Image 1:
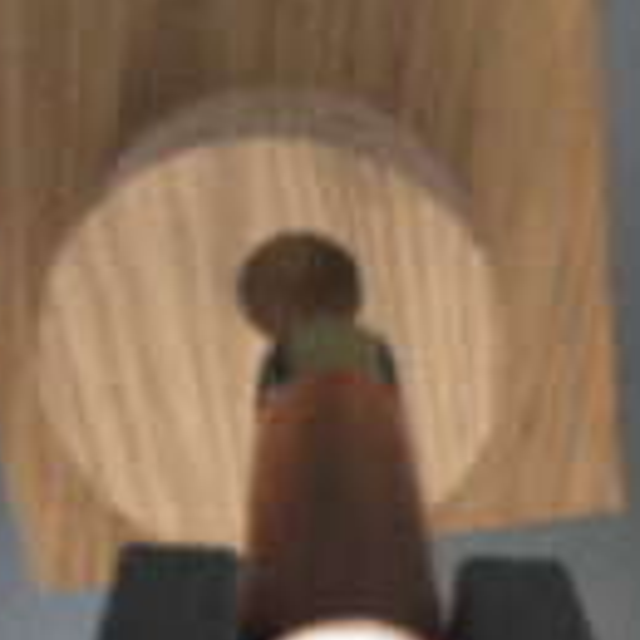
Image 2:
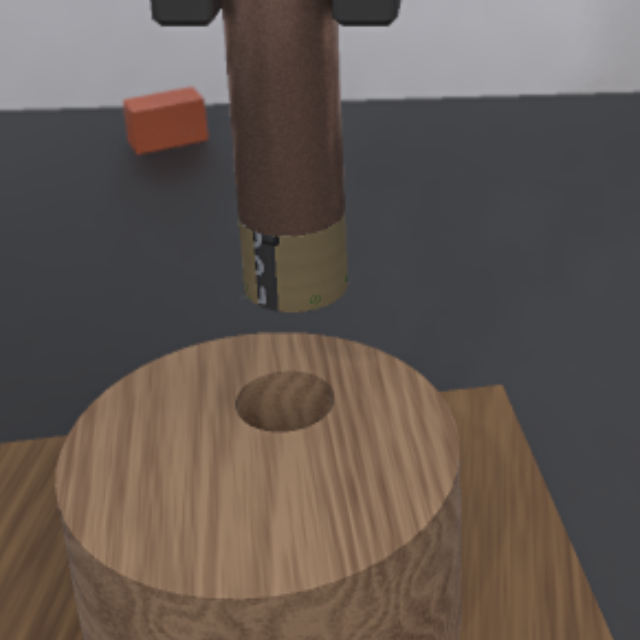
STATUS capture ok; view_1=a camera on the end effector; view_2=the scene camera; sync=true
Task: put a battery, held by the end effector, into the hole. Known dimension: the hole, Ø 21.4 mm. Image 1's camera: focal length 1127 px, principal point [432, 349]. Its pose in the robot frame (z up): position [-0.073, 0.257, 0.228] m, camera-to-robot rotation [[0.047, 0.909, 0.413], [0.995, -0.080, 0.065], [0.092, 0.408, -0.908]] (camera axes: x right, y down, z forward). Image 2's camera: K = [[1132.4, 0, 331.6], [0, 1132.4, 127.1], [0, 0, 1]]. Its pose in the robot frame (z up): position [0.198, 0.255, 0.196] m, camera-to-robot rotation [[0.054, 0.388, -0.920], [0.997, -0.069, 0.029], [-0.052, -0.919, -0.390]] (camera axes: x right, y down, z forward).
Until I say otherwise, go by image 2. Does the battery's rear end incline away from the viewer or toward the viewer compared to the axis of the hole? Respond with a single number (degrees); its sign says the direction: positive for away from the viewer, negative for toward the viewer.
0

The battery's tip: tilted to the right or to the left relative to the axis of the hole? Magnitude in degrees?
left, 1 deg

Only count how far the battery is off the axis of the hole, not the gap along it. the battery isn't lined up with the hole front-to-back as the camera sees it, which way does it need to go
back, away from the camera

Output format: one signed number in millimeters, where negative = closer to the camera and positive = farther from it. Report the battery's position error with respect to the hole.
-3.3

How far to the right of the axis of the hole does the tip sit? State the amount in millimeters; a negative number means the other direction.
4.2

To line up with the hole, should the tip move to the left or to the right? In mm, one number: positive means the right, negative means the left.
-4.2
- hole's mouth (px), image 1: [300, 291]
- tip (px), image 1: [328, 382]
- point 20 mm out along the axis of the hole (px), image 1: [298, 338]
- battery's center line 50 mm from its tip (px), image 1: [339, 586]
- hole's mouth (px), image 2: [285, 400]
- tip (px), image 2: [296, 285]
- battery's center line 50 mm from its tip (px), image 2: [282, 51]
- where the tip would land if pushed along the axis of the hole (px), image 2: [305, 407]
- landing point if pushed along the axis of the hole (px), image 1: [327, 306]
